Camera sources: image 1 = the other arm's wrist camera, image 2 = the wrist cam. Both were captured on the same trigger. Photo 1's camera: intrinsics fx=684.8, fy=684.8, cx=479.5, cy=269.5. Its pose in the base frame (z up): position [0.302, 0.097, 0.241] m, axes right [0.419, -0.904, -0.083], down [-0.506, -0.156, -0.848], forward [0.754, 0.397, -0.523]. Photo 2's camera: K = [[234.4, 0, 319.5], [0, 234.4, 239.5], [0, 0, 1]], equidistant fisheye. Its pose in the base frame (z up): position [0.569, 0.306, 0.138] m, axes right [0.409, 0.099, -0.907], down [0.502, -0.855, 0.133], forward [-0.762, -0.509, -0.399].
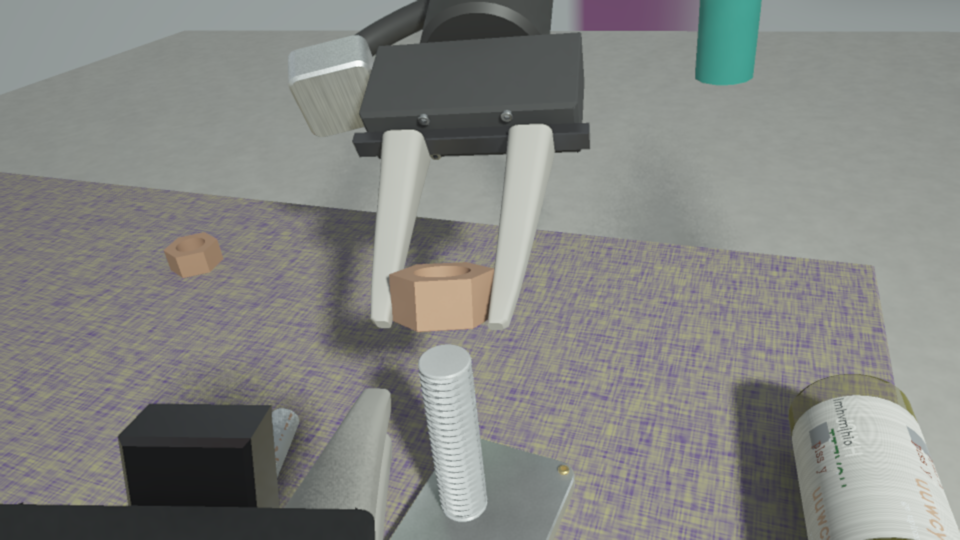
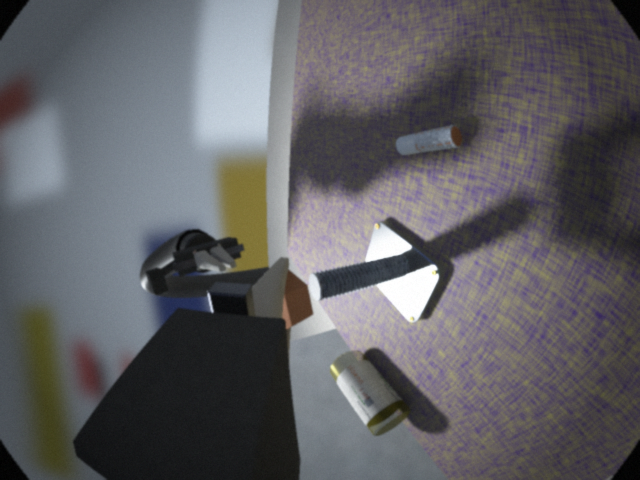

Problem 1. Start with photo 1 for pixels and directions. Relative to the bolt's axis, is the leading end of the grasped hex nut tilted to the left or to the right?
left

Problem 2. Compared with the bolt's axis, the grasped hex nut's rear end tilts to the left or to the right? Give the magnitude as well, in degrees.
right, 5 degrees

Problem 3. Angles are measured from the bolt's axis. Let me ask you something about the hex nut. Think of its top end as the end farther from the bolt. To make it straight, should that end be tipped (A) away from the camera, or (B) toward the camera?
B

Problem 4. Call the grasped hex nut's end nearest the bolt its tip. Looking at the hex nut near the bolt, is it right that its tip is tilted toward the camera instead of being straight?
Yes

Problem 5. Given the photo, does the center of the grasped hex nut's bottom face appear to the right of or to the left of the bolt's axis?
right

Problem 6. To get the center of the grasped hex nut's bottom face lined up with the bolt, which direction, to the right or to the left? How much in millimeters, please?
left, 2.2 mm

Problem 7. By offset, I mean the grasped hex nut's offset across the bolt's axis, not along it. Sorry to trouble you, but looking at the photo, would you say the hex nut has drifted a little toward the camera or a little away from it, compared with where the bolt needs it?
away

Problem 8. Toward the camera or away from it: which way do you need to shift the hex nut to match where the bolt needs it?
Toward
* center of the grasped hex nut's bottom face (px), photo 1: (444, 318)
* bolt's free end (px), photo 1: (444, 360)
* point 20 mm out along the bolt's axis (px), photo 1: (437, 315)
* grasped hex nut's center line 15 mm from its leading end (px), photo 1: (442, 276)
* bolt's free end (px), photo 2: (314, 287)
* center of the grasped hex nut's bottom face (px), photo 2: (294, 296)
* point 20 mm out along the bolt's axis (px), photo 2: (285, 293)
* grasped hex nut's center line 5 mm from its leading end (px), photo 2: (287, 299)
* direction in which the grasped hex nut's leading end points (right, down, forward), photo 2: [0.70, -0.20, 0.69]
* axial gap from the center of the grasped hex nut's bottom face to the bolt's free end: 15.7 mm
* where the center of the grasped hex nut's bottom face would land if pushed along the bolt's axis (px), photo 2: (317, 291)
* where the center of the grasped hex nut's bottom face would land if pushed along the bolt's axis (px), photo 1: (449, 353)

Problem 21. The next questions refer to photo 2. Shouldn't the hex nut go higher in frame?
Yes

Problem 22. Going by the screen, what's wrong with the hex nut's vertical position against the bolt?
It's low
